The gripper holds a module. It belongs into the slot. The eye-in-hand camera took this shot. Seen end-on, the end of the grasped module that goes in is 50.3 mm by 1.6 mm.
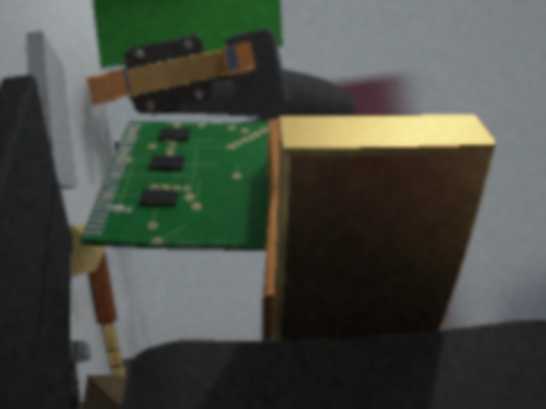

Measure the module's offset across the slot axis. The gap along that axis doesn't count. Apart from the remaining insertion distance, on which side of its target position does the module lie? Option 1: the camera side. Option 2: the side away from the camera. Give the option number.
2
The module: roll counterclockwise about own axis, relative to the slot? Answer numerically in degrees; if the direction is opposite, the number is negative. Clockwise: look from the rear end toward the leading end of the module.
1
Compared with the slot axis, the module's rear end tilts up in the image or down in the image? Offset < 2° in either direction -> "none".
Down
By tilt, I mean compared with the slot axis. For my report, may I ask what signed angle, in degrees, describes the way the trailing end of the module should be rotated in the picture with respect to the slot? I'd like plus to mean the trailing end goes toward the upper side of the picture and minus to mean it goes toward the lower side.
+9°
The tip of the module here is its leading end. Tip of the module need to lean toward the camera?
Yes
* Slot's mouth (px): (47, 247)
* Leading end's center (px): (107, 173)
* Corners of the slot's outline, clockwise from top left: (54, 183), (55, 189), (41, 335), (38, 328)
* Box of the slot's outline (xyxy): [38, 183, 55, 335]
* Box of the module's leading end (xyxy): [80, 122, 128, 243]
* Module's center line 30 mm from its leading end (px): (234, 175)
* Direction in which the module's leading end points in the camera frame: [-1.00, 0.00, 0.00]
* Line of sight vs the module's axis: 75°
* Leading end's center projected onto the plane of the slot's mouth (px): (45, 181)
